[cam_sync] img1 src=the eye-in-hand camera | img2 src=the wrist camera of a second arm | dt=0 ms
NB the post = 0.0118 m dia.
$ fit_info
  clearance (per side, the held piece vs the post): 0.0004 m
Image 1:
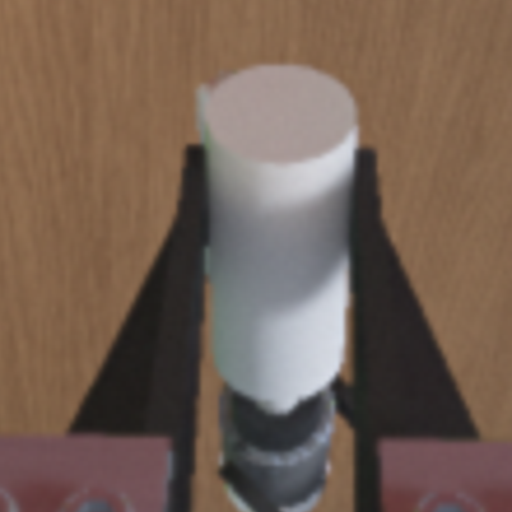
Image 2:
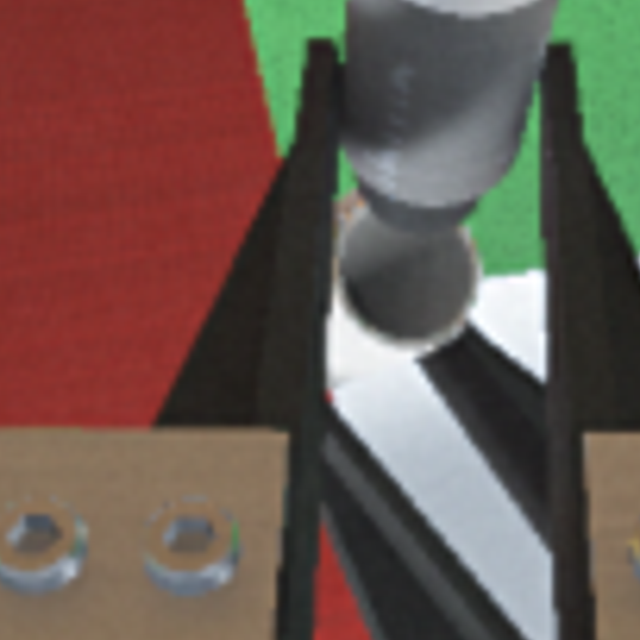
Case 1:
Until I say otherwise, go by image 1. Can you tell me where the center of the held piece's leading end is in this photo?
(278,351)

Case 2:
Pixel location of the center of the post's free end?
(277,376)

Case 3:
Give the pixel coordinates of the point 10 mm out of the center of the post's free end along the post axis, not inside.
(277,350)

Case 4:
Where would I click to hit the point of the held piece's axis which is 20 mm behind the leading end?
(279,226)

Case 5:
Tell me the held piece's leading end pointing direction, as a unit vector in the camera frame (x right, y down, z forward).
[-0.03, 0.73, 0.68]

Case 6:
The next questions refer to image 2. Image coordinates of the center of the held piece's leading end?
(407,269)

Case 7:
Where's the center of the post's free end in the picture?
(414,208)

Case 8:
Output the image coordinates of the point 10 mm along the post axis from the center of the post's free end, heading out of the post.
(405,263)

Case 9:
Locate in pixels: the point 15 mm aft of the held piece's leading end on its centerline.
(354,297)

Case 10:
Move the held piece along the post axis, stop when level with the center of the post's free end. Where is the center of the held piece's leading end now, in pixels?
(417,211)

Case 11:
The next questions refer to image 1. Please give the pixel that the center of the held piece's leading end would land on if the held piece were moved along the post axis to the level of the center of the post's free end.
(277,379)

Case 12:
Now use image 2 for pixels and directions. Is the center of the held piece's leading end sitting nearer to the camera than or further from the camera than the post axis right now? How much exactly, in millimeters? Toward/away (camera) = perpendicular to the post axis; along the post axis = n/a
0.2 mm nearer

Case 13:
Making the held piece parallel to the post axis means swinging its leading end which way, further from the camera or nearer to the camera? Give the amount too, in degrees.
14° further

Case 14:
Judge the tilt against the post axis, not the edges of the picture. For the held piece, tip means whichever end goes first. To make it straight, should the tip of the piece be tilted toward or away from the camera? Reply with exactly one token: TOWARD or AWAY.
AWAY

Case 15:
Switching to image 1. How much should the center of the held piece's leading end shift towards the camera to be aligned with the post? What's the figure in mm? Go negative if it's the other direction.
-0.3
